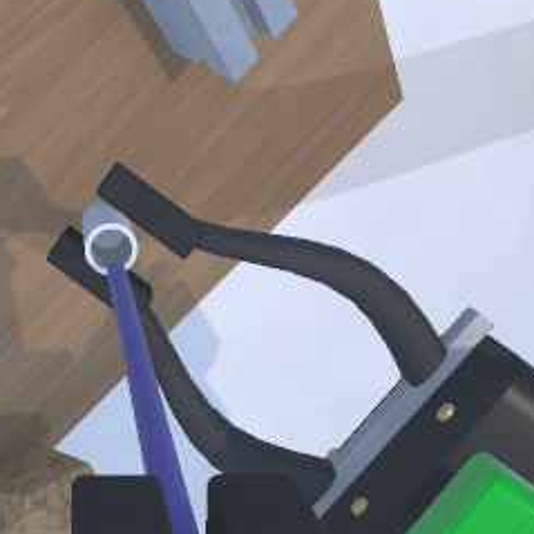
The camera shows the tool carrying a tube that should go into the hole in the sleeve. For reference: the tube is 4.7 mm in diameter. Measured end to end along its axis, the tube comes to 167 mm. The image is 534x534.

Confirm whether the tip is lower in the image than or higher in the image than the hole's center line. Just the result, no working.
lower
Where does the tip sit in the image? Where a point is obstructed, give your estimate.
[116, 271]
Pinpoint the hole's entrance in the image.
[111, 249]
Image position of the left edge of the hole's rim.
[90, 249]
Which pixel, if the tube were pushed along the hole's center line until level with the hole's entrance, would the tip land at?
[115, 268]
